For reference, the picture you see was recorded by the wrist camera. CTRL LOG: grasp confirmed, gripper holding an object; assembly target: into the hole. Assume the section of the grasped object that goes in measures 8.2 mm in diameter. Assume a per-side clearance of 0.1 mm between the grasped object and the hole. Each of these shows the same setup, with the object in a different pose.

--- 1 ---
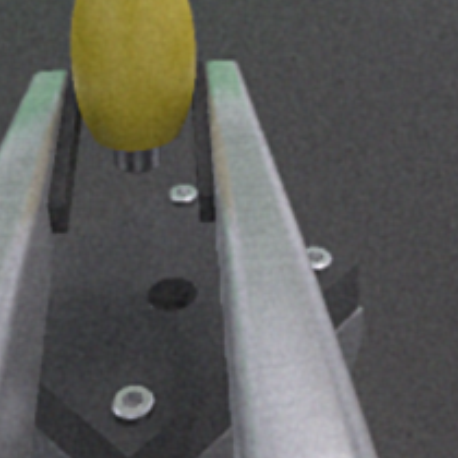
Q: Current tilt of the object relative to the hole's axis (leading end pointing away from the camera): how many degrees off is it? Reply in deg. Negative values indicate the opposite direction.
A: 0

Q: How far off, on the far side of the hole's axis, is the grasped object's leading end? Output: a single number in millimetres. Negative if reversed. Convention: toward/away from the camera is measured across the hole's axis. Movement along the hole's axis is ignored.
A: 2.3

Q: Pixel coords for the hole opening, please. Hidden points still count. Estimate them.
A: (172, 293)

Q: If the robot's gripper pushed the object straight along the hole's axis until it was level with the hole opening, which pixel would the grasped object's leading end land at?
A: (147, 287)

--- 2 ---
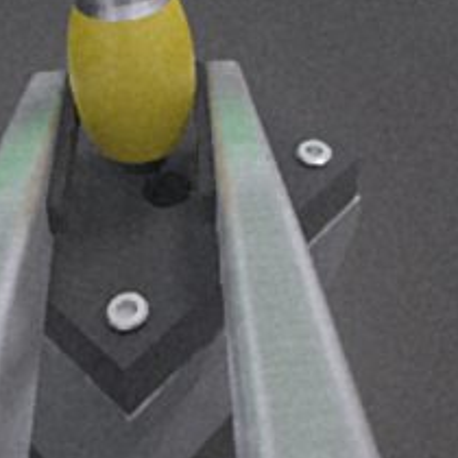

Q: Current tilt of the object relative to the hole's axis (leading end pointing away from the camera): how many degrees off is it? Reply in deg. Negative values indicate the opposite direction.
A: -2

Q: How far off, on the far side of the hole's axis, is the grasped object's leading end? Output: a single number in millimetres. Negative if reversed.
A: 4.6

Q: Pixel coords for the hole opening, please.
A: (166, 187)

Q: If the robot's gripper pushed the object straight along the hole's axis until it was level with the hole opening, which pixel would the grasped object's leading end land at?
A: (144, 170)

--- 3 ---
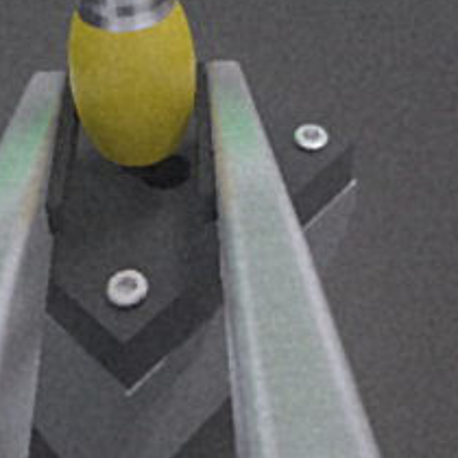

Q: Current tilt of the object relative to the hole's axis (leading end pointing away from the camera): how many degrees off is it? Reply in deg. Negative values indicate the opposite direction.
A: 2

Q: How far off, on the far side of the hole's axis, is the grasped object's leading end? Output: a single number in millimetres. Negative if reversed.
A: 2.4

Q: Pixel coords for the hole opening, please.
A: (166, 170)

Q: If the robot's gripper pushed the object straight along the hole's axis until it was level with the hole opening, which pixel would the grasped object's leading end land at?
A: (142, 163)

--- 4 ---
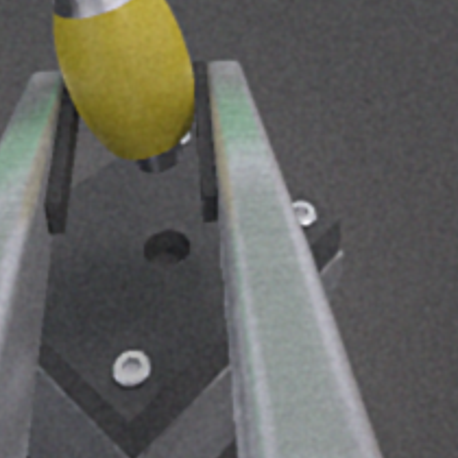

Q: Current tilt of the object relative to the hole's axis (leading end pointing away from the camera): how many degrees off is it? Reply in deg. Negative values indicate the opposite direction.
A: -6

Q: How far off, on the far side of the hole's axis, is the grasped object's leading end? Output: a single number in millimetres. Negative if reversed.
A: -1.8

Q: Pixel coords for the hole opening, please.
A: (166, 247)

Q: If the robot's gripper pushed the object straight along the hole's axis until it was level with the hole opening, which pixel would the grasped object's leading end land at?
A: (167, 255)

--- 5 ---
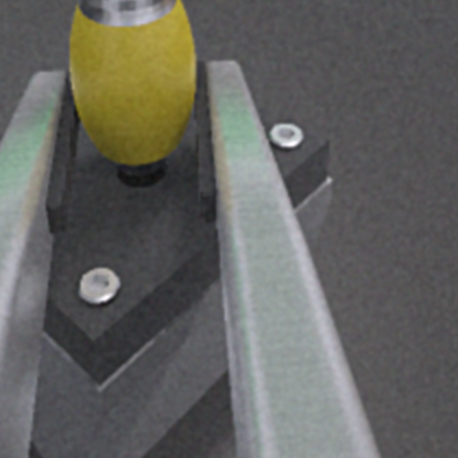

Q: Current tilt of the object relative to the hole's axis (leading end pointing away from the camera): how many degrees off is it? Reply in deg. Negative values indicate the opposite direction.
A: 0

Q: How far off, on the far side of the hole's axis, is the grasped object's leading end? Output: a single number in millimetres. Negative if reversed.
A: 0.0

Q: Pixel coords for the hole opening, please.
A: (141, 169)

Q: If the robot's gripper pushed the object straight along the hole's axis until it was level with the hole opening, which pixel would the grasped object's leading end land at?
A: (141, 168)

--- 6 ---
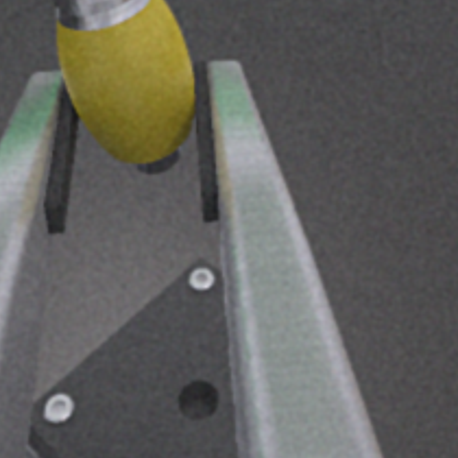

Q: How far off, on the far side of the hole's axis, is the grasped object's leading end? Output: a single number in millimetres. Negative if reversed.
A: -0.2

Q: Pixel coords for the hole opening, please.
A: (198, 399)

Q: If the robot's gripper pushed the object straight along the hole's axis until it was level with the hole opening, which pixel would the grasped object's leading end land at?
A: (175, 403)

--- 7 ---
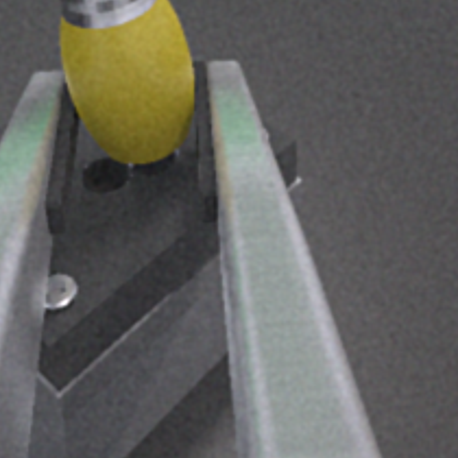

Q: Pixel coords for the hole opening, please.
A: (106, 174)

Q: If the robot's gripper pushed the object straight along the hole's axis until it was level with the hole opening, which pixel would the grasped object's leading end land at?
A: (155, 169)

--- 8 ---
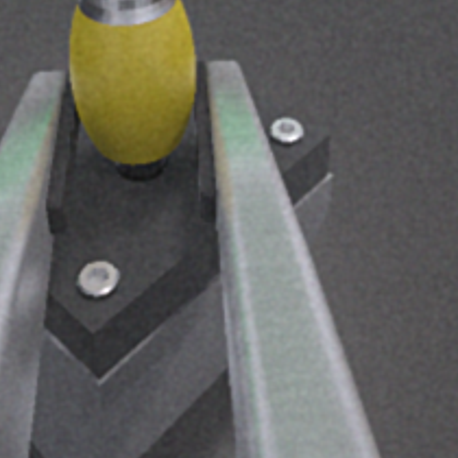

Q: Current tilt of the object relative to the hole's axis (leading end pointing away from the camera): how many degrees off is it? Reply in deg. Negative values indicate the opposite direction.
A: 0

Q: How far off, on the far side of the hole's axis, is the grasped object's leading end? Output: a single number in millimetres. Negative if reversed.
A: 0.0

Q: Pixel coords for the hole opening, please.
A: (141, 163)

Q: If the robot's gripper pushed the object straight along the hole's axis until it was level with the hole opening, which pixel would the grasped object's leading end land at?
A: (141, 163)
